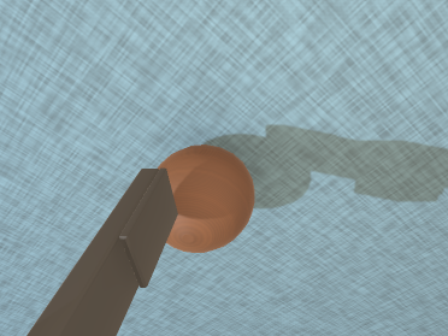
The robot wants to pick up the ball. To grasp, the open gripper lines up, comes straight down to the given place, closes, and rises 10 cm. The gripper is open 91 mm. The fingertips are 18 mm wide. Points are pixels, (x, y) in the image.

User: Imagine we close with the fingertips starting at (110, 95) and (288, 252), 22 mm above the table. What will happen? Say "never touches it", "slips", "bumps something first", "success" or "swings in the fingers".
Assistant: success
